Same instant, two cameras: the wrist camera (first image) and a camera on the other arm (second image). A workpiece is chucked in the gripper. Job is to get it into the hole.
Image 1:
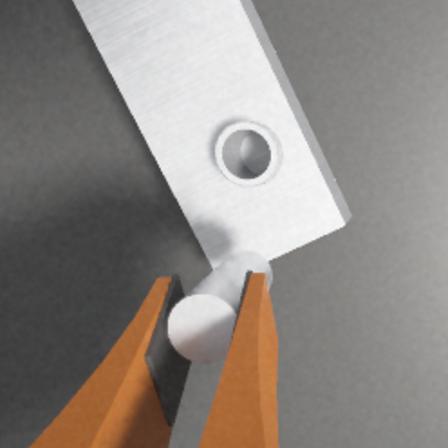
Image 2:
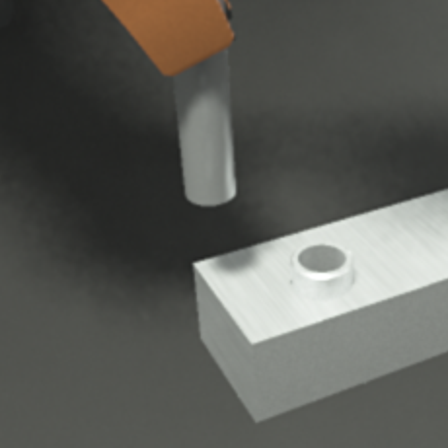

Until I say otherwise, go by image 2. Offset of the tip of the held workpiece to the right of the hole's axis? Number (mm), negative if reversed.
-23.1
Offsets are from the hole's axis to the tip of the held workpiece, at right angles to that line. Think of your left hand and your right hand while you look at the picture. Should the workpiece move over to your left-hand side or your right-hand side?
It should move over to the right-hand side.
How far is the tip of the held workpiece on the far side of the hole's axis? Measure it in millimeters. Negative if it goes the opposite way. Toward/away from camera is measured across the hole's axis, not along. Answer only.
-2.7
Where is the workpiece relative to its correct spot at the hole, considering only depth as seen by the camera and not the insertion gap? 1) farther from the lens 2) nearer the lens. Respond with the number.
2
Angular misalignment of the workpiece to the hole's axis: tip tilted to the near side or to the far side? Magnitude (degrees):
far side, 3 degrees
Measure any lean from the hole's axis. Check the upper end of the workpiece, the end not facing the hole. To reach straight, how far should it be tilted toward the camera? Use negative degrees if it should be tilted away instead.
-3°
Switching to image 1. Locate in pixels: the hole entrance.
[246, 154]
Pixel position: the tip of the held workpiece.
[246, 275]
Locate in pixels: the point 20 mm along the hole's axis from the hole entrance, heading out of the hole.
[225, 156]
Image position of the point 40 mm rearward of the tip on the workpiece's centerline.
[210, 321]
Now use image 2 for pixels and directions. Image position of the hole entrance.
[322, 258]
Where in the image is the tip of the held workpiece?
[210, 191]
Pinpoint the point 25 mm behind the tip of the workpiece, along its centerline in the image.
[201, 79]
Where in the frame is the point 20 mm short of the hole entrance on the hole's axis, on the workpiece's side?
[322, 179]
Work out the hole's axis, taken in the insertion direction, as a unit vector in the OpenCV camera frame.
[0.03, 0.82, 0.57]
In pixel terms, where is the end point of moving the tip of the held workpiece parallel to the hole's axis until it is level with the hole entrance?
[216, 269]
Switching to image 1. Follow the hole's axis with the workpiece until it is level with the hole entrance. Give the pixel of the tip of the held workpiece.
[263, 260]
